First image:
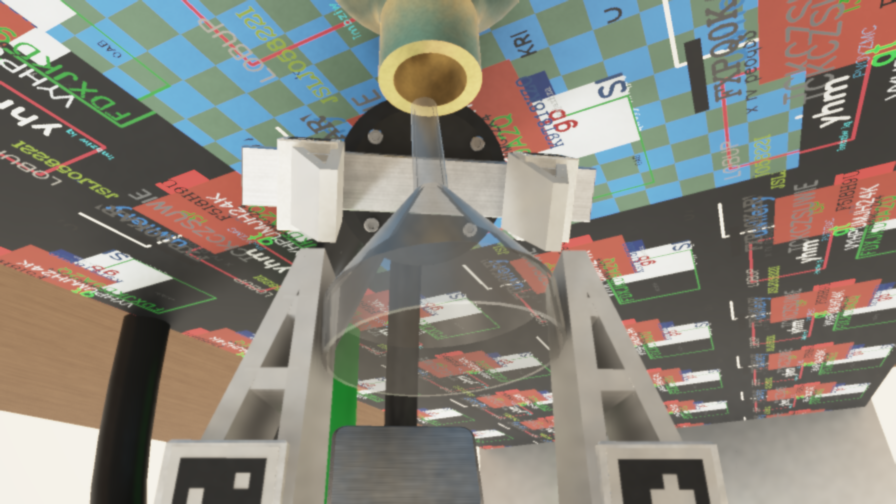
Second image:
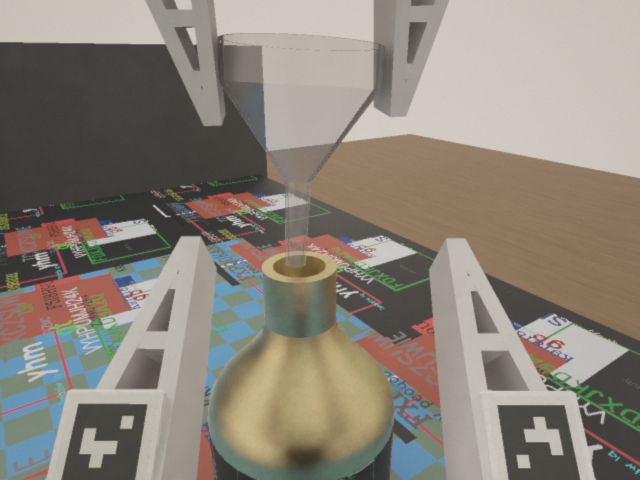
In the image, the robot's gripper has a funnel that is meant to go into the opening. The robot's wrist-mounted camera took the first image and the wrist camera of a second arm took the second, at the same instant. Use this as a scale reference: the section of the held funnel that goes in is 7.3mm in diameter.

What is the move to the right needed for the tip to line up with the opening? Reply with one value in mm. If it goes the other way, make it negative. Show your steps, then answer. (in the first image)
Tip at (423, 106), opening at (430, 81)
Gap along the axis ≈ 2.9 mm
Pushed straight in, it lands at (423, 97)
Its miss has a component of 7.0 px to the left
Scale that way ≈ 4.51 px/mm
Offset = 7.0 / 4.51 = 1.6 mm
Final answer: 1.6
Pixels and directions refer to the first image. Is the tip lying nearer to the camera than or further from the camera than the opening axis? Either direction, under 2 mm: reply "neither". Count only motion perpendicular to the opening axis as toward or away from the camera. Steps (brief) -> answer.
The first image: tip at (423, 106), opening at (430, 81)
The second image: tip at (295, 264), opening at (299, 265)
Let g be the gap along the axis, d the offset away from the first image's camera, and s the offset to the right in the first image
s ≈ -1.6 mm
In the first image it looks 5.5 mm out along the axis: 0.71 g + 0.7 d + 0.01 s = 5.5
In the second image it looks 0.5 mm out along the axis: 0.91 g - 0.42 d + 0.03 s = 0.5
Solving: g = 2.9 mm, d = 5.0 mm
Final answer: further
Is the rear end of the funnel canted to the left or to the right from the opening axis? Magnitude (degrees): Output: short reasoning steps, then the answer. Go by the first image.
Tip at (423, 106)
50 mm back along its center line: (441, 308)
If it were straight, that would be at (426, 315)
The difference has a component of 14.8 px to the right
At about 5.54 px/mm, that's 14.8 / 5.54 = 2.7 mm
Its rear end leans asin(2.7 / 50) = 3° that way, so its tip points to the left
Final answer: right, 3 degrees
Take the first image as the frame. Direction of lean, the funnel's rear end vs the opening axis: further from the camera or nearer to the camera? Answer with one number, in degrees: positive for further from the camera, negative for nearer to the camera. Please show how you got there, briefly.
If it were straight, the funnel would be seen about 48° from end-on
It's seen about 44° from end-on
Its rear end leans 48 - 44 = 4° nearer to the camera, so its tip points further from the camera
Final answer: -4
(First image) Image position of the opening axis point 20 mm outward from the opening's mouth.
(431, 154)
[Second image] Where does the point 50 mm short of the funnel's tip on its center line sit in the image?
(301, 82)
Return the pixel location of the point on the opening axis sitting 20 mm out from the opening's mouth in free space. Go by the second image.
(298, 202)
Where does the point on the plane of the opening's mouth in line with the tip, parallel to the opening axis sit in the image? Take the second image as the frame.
(295, 273)
